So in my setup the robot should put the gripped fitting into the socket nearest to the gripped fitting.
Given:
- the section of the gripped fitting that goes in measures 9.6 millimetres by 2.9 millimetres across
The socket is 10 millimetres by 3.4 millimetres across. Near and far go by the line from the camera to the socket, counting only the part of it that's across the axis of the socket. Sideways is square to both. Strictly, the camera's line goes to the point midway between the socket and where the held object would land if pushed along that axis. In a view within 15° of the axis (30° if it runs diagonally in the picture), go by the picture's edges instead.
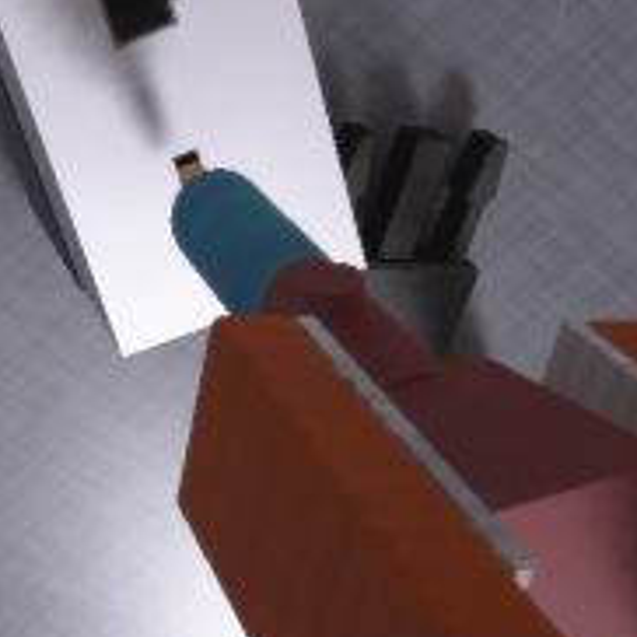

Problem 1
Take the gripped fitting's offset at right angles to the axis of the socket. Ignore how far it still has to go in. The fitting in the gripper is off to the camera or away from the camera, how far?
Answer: To the camera, 2 mm.
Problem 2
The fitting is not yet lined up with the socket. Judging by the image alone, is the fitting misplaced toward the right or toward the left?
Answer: Toward the left
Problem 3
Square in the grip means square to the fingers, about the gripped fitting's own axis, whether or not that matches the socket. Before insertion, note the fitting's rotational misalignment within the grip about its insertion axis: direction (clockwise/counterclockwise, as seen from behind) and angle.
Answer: Counterclockwise, 25°
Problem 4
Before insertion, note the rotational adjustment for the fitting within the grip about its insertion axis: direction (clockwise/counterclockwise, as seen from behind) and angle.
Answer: Clockwise, 25°
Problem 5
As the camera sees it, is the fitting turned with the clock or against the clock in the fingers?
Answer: against
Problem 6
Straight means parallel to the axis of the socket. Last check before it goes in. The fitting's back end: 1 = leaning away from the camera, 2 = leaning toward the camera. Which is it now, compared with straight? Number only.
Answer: 2
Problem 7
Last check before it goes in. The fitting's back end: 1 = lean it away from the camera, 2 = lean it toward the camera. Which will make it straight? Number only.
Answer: 1
